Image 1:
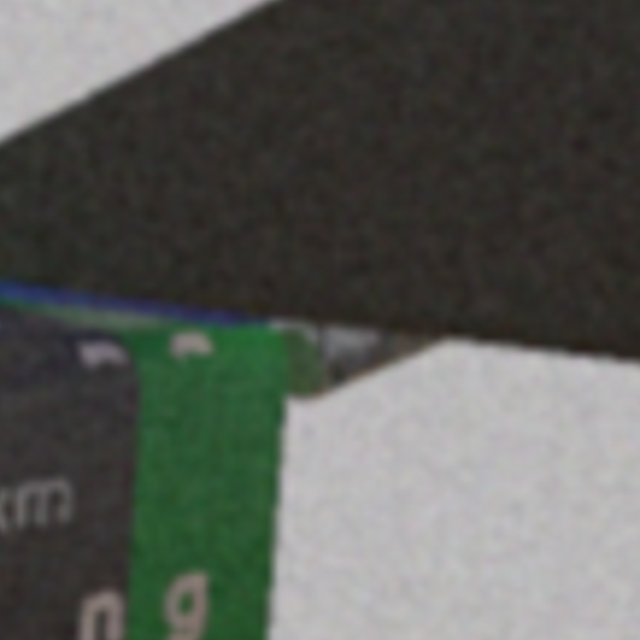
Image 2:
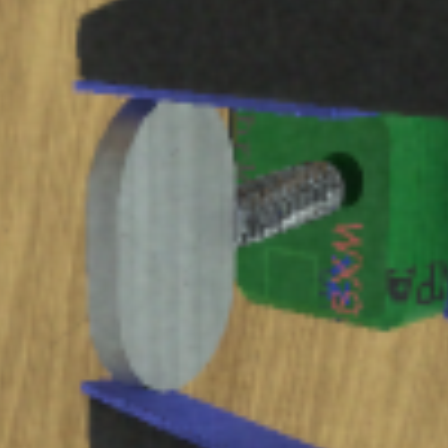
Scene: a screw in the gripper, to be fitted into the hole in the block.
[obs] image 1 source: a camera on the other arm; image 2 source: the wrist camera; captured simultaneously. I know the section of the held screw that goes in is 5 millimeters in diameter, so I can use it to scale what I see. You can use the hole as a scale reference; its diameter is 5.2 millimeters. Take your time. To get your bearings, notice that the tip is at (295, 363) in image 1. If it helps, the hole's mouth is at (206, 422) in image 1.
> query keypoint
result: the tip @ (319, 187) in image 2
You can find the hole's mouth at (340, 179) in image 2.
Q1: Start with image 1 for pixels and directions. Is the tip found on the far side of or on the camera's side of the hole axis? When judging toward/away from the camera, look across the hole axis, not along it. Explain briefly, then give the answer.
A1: Image 1: tip at (295, 363), hole at (206, 422)
Image 2: tip at (319, 187), hole at (340, 179)
Let g be the gap along the axis, d the offset away from image 1's camera, and s the offset downward in image 1
s ≈ -2.6 mm
In image 1 it looks 5.5 mm out along the axis: 0.72 g - 0.69 d - 0.01 s = 5.5
In image 2 it looks 1.9 mm out along the axis: 0.63 g + 0.39 d + 0.67 s = 1.9
Solving: g = 6.5 mm, d = -1.2 mm
So: Camera's side
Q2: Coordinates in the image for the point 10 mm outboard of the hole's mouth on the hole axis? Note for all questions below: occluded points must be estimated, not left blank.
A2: (327, 403)
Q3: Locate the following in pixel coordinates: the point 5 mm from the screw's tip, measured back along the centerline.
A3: (351, 340)
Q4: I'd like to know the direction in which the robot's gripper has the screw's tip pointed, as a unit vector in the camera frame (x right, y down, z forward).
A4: [-0.76, 0.21, -0.62]
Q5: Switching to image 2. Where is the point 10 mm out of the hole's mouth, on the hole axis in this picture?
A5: (268, 192)
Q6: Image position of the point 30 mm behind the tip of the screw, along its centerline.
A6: (118, 255)
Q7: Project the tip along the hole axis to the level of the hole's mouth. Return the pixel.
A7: (365, 179)
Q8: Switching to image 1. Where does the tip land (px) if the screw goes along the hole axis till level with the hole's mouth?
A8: (214, 374)
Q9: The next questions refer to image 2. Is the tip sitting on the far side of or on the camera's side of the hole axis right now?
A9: Camera's side
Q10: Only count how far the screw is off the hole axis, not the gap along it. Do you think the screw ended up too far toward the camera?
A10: Yes
